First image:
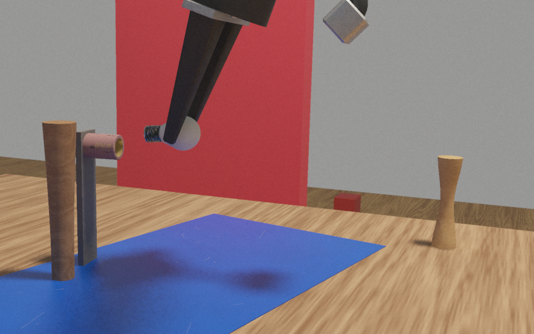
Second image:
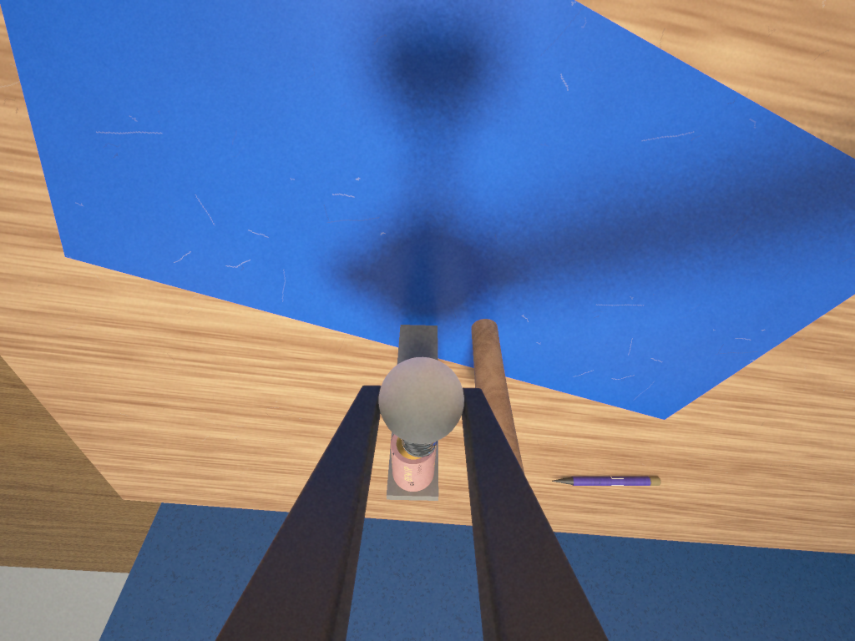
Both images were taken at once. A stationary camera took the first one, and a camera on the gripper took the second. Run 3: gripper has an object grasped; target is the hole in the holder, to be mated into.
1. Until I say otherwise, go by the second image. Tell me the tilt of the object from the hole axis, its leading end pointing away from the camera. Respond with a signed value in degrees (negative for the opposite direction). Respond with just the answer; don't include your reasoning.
4
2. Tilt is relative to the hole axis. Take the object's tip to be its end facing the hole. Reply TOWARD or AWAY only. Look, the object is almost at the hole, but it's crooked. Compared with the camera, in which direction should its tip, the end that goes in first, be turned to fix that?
TOWARD
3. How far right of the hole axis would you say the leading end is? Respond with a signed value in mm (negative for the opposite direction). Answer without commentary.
2
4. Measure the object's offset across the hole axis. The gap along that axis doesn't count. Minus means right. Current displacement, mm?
-2 mm
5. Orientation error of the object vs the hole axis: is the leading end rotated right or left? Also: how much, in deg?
0°
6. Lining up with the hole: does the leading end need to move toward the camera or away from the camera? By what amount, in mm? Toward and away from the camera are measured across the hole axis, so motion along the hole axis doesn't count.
13 mm away
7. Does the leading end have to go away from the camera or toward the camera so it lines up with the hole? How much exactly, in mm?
13 mm away
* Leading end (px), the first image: (146, 133)
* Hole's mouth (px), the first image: (119, 147)
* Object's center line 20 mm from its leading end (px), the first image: (170, 133)
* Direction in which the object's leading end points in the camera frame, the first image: [-0.97, 0.01, 0.23]
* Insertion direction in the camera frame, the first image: [-0.98, -0.06, 0.21]
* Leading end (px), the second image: (419, 440)
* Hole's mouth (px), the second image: (413, 443)
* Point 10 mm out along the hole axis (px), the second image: (413, 431)
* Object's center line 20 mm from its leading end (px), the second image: (420, 415)
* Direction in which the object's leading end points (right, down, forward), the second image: [-0.04, 0.65, 0.76]
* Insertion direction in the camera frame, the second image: [-0.03, 0.71, 0.71]
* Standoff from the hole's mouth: 25 mm
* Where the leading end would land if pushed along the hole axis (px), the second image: (418, 470)
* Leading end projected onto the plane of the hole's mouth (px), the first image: (117, 132)
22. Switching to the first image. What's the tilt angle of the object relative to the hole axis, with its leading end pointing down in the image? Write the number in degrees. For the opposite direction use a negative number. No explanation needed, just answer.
4
